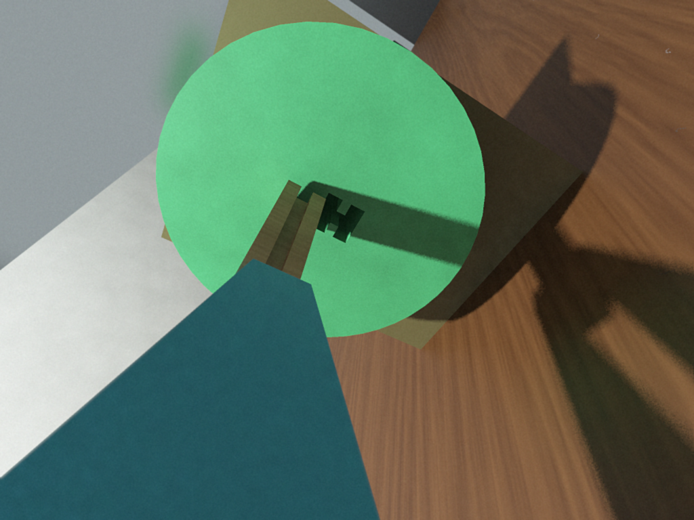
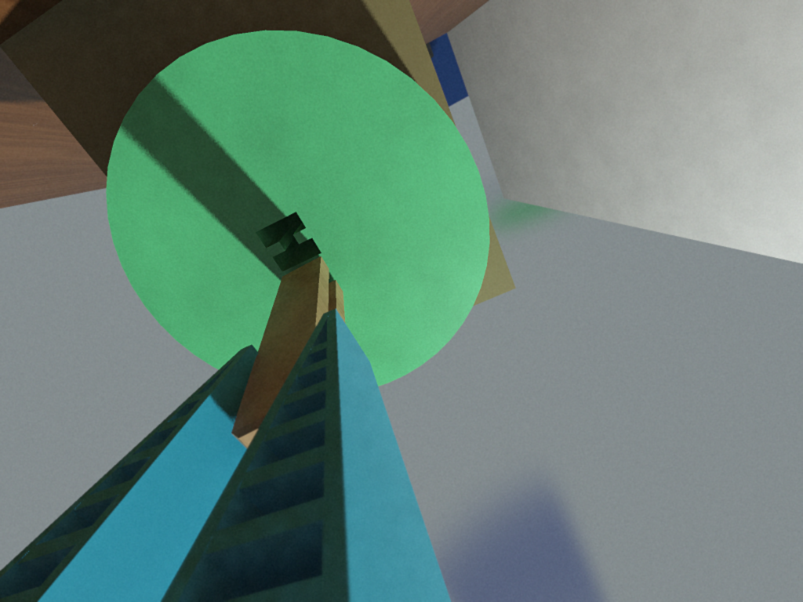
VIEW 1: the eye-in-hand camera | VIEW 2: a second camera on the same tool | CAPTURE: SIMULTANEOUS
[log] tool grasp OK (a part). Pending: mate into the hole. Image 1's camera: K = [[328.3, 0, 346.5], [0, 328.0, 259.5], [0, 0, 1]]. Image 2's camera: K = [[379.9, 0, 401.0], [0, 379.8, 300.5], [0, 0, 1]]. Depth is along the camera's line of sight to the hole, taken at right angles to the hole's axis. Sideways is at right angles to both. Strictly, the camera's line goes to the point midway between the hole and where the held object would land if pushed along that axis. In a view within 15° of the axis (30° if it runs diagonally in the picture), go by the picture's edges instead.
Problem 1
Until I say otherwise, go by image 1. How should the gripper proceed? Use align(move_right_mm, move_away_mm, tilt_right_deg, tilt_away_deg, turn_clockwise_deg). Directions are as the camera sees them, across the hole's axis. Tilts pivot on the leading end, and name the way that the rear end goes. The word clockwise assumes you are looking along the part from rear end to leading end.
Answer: align(17.8, 3.8, 2, -8, 0)

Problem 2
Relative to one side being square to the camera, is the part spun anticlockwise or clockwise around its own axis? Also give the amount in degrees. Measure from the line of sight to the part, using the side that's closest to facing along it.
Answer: 3° clockwise
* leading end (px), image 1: (300, 203)
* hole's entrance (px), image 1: (337, 219)
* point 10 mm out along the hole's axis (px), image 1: (336, 228)
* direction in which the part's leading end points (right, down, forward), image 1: [0.09, -0.61, 0.79]
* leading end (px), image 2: (313, 283)
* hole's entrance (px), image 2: (289, 242)
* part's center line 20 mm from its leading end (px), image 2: (311, 303)
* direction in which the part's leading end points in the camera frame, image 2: [-0.17, -0.41, 0.90]
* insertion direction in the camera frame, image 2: [-0.03, -0.47, 0.88]
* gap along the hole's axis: 2.8 mm
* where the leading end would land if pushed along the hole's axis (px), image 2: (314, 280)
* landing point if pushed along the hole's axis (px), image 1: (301, 201)
